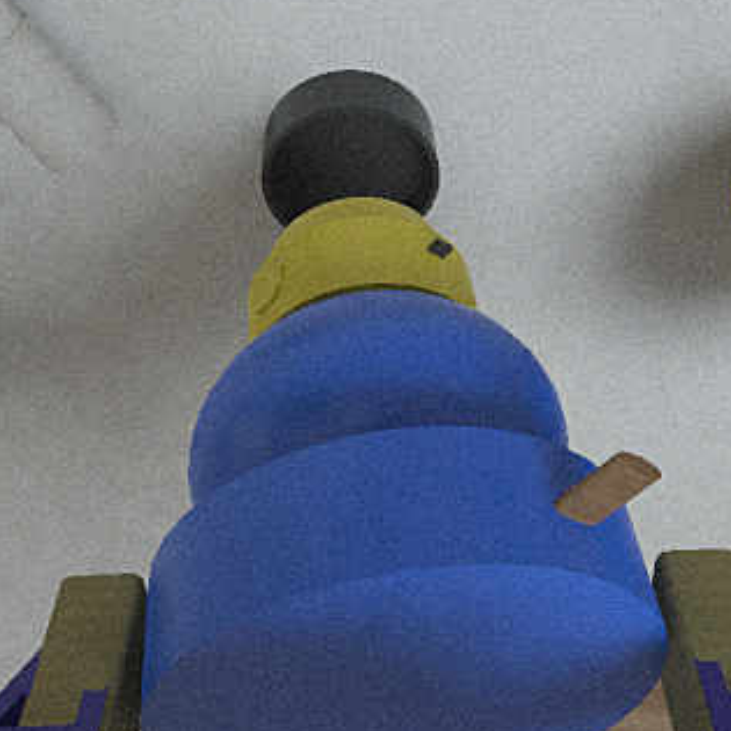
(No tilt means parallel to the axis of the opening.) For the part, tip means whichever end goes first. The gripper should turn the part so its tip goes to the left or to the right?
So the tip goes to the right.

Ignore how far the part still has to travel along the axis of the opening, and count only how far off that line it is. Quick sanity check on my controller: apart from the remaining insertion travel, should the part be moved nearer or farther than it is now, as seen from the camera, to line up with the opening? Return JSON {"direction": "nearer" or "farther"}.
{"direction": "farther"}

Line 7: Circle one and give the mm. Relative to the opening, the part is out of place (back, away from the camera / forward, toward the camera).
Forward, toward the camera, 6.7 mm

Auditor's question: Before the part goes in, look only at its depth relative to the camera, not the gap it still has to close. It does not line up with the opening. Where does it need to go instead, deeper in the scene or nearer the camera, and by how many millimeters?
Deeper in the scene, 6.7 mm

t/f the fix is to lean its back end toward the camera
true

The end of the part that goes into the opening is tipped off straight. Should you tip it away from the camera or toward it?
away
